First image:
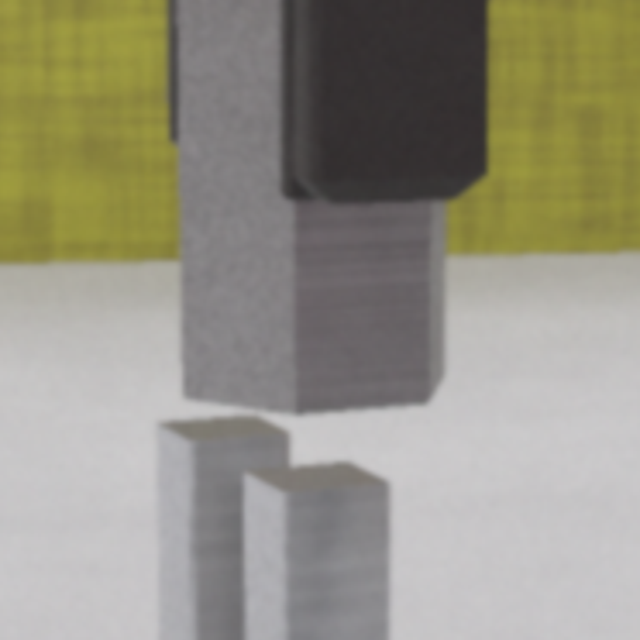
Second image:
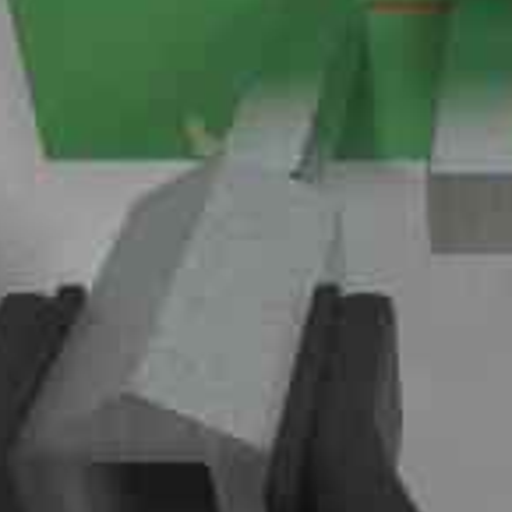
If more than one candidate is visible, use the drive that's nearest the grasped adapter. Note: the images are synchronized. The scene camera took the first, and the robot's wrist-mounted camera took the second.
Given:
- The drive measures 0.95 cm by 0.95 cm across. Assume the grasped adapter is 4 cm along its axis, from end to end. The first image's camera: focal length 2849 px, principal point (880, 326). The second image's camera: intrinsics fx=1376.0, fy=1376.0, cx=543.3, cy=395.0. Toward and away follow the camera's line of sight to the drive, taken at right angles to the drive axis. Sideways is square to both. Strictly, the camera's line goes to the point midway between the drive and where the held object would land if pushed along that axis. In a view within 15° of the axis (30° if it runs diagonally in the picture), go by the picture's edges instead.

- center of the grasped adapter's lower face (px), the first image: (316, 389)
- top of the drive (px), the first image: (317, 476)
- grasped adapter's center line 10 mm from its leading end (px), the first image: (316, 270)
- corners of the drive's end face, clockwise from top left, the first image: (241, 470), (348, 460), (393, 482), (283, 493)
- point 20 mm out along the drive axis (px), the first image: (316, 238)
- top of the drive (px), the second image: (257, 214)
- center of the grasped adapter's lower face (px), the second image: (245, 249)
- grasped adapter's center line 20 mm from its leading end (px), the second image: (205, 364)
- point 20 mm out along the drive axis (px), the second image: (221, 319)
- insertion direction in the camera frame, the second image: [0.00, -0.59, 0.81]
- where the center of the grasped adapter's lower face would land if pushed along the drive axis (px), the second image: (257, 214)
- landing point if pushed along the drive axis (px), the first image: (317, 476)
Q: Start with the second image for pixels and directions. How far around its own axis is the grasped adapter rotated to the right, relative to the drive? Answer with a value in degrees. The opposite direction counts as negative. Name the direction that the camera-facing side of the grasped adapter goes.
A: 0
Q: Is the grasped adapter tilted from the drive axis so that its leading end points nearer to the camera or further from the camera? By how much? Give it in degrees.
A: 0°
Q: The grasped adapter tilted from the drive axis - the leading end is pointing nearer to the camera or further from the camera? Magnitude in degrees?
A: 0°
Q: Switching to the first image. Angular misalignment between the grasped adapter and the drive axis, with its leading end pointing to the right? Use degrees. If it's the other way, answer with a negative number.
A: 0
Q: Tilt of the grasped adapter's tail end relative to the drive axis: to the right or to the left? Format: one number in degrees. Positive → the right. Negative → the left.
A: 0
